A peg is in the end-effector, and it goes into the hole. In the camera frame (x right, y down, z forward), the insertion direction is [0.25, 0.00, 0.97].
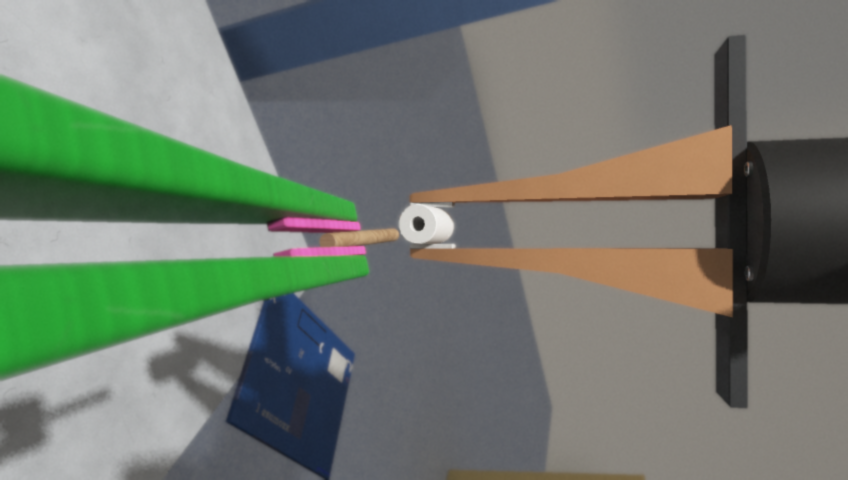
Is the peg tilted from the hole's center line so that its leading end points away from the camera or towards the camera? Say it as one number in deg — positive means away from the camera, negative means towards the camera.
0
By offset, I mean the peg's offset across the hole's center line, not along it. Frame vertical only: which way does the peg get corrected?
Toward the top
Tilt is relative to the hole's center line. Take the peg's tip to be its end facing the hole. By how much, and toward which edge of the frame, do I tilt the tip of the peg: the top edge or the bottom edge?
2° toward the bottom edge
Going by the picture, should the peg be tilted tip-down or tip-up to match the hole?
tip-down
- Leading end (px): (392, 234)
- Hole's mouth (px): (417, 224)
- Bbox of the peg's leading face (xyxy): [386, 228, 399, 241]
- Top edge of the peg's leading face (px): (393, 228)
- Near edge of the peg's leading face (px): (399, 235)
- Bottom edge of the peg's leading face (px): (392, 241)
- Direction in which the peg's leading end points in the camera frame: [0.26, -0.04, 0.96]
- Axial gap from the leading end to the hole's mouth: 27.1 mm
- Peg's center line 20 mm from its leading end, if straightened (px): (371, 234)
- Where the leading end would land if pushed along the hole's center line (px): (415, 235)
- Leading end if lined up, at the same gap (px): (394, 221)
